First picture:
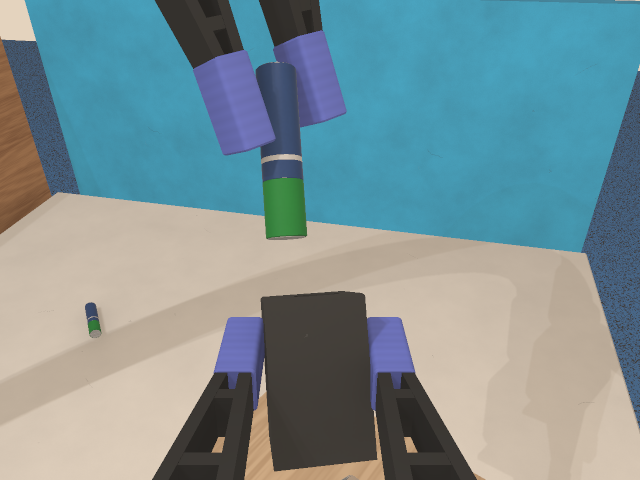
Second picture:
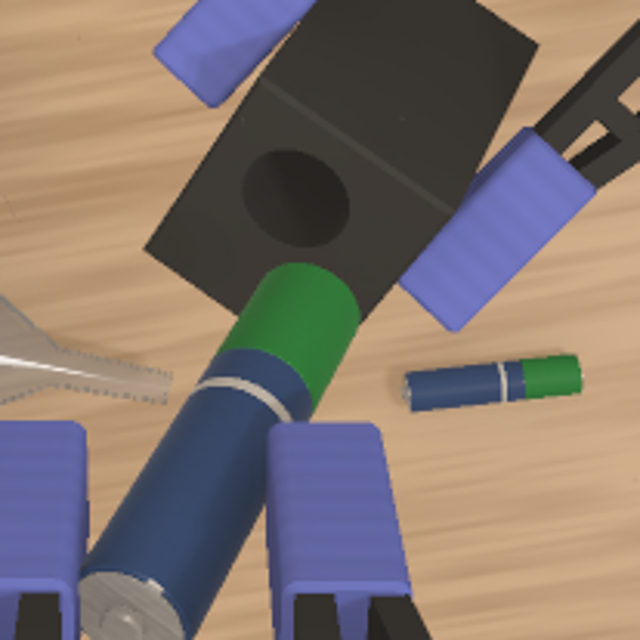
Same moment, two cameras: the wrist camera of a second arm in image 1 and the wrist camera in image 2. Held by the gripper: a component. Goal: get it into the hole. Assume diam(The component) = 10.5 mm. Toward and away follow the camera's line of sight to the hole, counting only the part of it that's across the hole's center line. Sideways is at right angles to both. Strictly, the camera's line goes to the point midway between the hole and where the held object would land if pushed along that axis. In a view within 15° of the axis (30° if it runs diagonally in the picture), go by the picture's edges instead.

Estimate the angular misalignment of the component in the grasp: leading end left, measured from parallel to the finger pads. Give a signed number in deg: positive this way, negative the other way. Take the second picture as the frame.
-23
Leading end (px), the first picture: x=286, y=238
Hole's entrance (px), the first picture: x=316, y=294
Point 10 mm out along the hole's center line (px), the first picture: x=313, y=256
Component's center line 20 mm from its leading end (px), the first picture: x=281, y=160
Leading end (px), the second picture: x=309, y=305
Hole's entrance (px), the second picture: x=295, y=199
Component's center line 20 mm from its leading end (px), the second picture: x=236, y=430
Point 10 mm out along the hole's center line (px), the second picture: x=262, y=249
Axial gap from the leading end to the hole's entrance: 14.8 mm
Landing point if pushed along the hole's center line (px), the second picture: x=355, y=227
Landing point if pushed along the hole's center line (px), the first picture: x=290, y=297
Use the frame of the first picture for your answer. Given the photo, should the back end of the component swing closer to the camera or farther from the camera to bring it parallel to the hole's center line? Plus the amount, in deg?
0 degrees
